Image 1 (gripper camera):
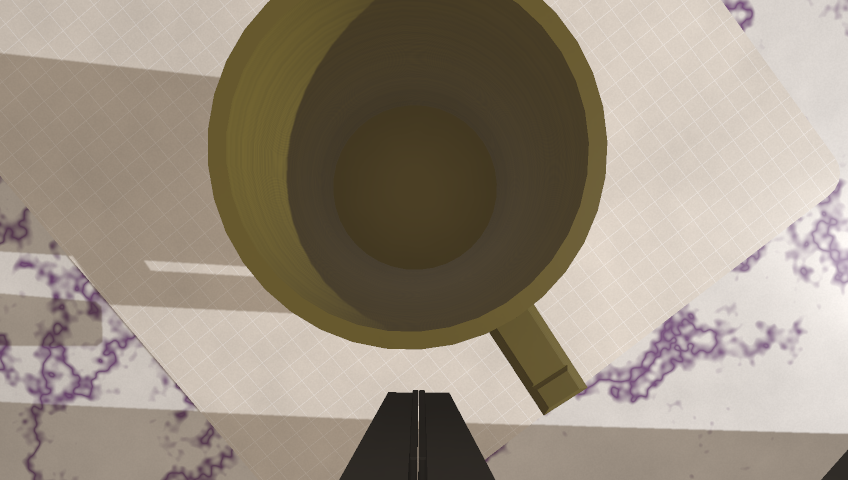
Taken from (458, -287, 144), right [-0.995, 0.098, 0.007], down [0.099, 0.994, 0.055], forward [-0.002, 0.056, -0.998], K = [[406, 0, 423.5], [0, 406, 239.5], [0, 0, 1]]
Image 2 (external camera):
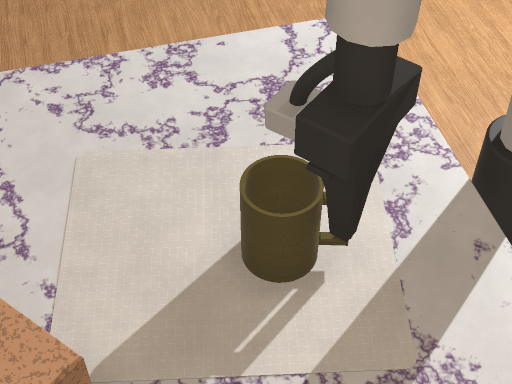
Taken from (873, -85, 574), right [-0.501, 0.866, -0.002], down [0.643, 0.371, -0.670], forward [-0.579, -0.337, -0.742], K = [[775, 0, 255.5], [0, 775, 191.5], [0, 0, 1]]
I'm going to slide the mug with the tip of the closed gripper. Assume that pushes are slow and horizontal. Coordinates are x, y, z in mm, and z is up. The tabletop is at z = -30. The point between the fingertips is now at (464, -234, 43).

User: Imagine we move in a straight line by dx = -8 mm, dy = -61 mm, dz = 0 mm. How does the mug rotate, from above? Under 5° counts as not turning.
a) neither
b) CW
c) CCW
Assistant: a

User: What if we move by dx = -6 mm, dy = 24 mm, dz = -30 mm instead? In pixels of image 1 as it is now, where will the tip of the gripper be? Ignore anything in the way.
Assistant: (445, 444)

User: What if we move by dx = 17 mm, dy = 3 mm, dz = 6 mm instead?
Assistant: (350, 453)

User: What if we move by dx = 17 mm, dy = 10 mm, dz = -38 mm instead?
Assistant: (372, 401)
